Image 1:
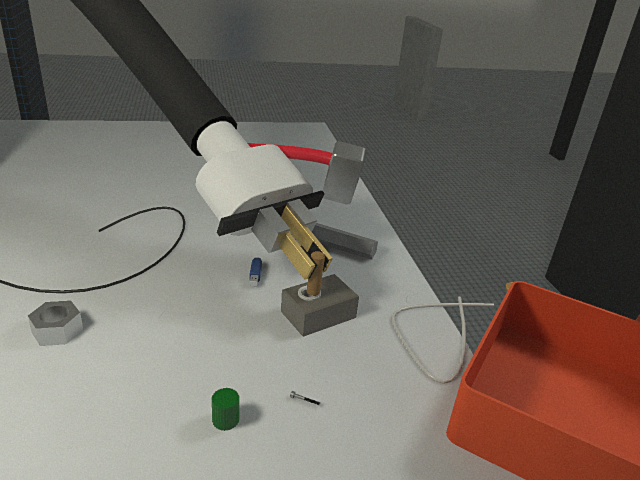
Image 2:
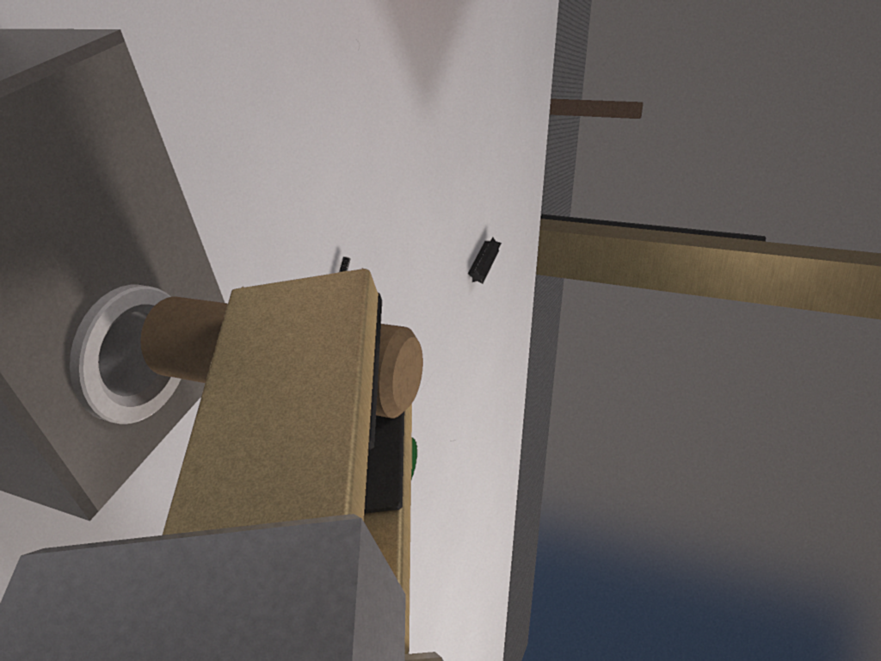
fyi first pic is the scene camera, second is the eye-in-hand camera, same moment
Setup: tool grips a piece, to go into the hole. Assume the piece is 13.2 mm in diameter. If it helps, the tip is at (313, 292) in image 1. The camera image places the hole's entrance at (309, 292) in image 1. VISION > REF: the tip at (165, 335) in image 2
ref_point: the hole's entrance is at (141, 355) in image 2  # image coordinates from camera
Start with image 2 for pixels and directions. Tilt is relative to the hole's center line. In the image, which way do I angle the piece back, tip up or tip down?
Tip up
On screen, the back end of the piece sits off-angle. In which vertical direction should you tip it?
Down
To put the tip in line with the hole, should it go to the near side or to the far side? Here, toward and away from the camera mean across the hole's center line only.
near side
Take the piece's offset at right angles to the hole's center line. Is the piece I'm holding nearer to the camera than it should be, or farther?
It's farther than it should be.
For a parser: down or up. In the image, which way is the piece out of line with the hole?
up
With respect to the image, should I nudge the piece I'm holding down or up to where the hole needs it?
down
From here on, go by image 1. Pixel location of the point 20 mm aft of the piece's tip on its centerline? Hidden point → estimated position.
(315, 275)
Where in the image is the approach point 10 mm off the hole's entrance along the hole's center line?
(310, 283)
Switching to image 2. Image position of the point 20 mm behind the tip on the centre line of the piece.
(266, 351)
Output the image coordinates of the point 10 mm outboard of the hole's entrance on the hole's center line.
(189, 366)
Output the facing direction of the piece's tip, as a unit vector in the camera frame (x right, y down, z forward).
[-0.93, -0.12, 0.35]
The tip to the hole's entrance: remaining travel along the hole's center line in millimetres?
2 mm
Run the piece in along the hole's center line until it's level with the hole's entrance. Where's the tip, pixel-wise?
(156, 333)
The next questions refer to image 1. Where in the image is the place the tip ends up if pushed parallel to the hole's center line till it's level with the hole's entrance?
(312, 294)
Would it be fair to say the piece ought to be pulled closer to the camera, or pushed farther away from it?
pushed
